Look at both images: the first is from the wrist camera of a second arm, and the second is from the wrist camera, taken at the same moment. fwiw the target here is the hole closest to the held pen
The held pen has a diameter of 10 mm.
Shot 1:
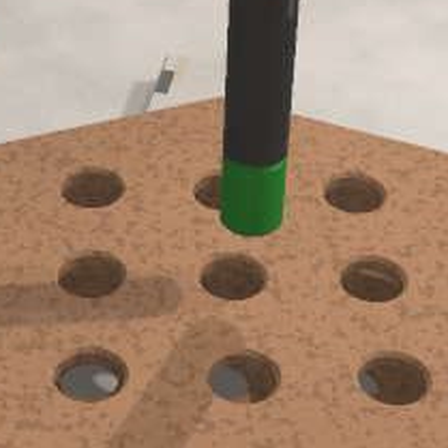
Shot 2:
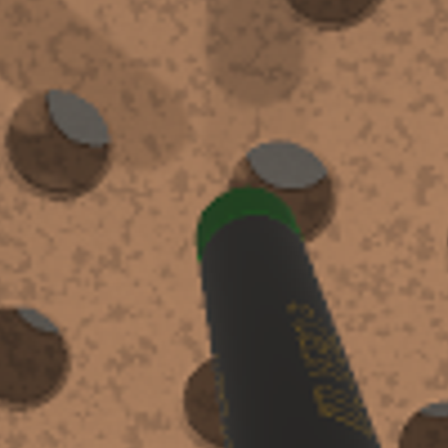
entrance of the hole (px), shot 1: (231,275)
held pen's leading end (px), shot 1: (250,223)
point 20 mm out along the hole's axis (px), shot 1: (242,177)
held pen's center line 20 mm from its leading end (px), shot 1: (257,108)
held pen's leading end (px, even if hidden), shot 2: (246,234)
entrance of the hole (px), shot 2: (279,193)
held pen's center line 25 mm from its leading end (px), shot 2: (264,304)
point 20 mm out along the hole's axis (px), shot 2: (268,240)
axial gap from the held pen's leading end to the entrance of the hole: 12.8 mm
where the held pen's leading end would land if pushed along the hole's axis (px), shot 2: (255,205)
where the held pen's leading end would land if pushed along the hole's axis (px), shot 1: (243,284)

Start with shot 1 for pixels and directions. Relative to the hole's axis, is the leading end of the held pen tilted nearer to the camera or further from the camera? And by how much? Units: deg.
nearer, 7°

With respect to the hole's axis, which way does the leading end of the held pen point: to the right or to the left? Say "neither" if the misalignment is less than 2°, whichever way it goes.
right

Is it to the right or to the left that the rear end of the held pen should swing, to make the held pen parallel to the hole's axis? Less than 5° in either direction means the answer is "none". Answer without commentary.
none

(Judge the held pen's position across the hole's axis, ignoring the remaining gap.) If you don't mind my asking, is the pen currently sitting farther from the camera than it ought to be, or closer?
closer
